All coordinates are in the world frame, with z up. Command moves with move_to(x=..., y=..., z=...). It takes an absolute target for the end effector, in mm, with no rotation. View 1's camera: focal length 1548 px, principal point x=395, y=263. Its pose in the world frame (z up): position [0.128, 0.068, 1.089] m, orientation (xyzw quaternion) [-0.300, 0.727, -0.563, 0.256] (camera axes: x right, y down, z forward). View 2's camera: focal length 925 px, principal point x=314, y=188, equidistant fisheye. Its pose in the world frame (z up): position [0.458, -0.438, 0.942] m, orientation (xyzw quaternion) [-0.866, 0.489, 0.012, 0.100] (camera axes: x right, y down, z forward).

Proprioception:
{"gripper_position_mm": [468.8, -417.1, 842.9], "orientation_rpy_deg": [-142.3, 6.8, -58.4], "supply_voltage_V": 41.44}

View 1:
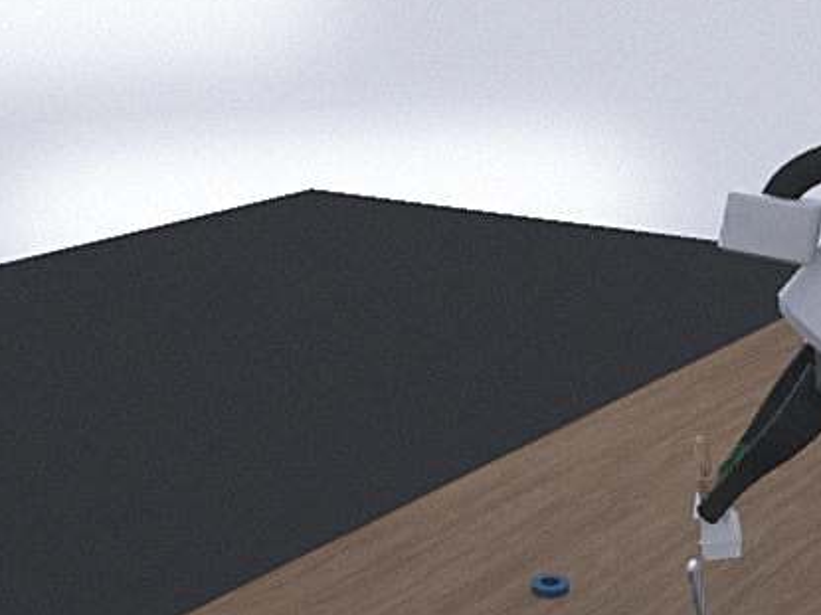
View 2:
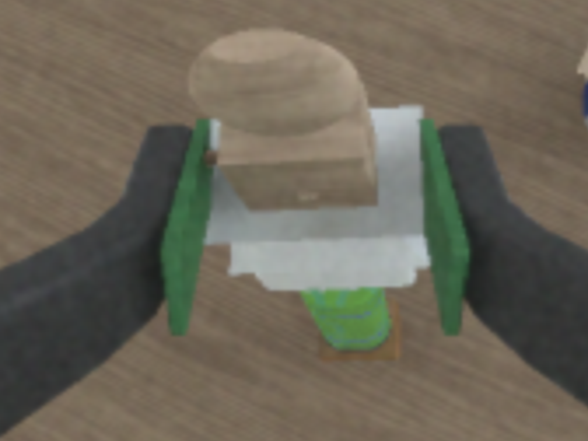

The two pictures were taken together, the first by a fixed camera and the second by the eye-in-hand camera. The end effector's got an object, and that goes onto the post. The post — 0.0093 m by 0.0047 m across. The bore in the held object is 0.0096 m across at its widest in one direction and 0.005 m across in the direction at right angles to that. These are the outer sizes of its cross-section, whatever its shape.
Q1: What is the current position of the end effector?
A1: [468.8, -417.1, 842.9]
